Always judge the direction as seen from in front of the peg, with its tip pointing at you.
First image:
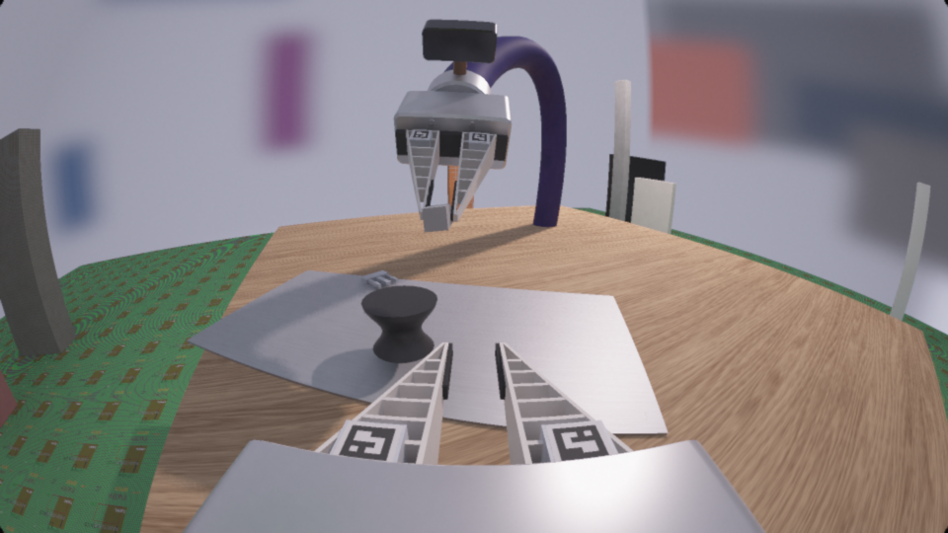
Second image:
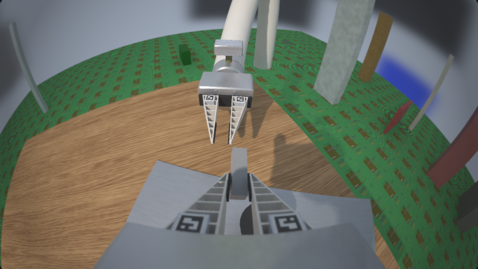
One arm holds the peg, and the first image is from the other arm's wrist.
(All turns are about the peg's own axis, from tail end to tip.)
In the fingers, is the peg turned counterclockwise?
yes
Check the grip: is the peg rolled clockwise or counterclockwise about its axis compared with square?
counterclockwise
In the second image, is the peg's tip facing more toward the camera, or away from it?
away
